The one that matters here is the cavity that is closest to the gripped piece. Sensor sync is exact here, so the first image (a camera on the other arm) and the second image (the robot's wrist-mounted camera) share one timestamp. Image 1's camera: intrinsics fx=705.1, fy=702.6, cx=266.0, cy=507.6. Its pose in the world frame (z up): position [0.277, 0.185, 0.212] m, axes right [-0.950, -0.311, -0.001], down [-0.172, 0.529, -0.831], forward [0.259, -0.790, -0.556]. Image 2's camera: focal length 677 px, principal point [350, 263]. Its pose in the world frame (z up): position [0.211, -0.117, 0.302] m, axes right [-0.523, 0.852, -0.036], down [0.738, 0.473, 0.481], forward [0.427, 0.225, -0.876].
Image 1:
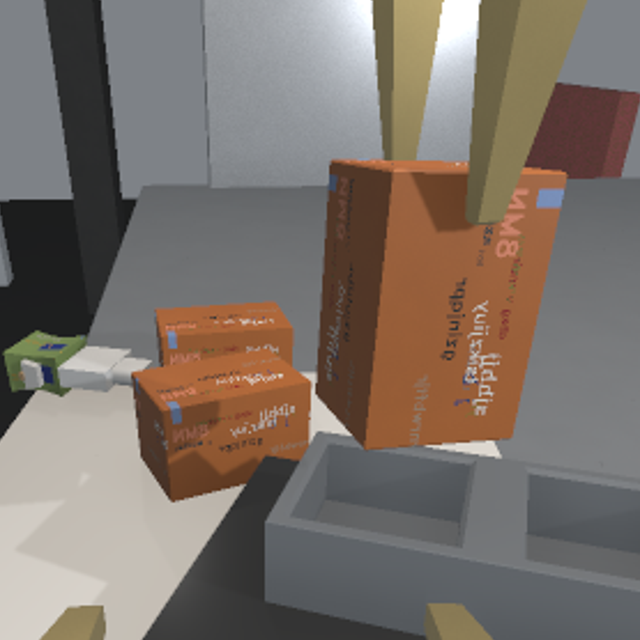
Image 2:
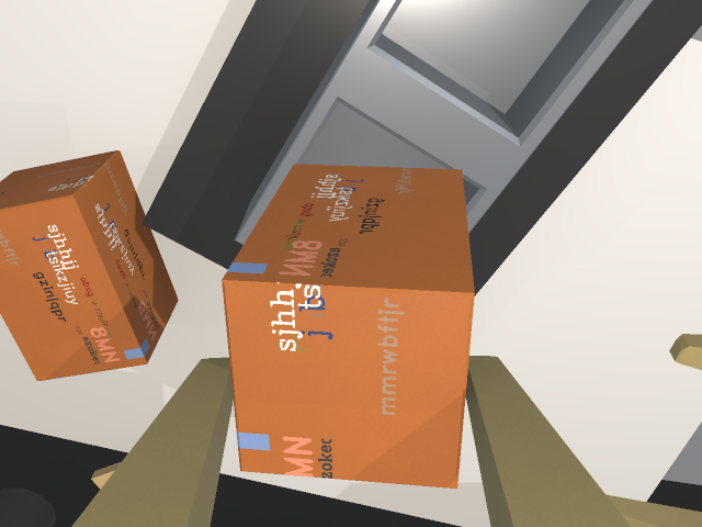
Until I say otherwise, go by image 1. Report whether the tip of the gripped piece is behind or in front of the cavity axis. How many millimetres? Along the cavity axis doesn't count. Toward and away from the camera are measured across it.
in front, 1.7 mm

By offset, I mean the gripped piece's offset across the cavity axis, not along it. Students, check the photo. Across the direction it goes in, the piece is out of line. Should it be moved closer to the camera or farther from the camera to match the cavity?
Farther

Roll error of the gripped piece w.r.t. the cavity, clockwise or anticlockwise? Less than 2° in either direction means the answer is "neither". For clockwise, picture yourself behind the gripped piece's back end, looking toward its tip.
anticlockwise

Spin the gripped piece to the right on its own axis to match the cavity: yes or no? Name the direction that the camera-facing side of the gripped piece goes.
no

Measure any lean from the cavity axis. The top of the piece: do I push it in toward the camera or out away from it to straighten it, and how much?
In toward the camera, 5 degrees

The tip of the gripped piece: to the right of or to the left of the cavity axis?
right
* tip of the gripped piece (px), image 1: [407, 416]
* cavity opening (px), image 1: [385, 485]
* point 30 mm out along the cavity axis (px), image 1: [392, 419]
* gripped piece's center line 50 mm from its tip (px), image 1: [424, 280]
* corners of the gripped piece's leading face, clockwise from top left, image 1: [317, 396], [440, 389], [508, 439], [365, 450]
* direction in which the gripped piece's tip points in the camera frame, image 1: [-0.03, 0.88, 0.48]
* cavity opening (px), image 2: [366, 213]
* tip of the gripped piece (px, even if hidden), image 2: [375, 242]
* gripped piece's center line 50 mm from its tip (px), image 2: [361, 315]
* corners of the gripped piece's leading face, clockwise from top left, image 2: [296, 165], [459, 170], [449, 314], [302, 306]
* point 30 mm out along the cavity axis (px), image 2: [365, 249]
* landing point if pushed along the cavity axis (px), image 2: [376, 204]
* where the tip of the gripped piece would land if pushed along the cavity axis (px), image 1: [398, 489]
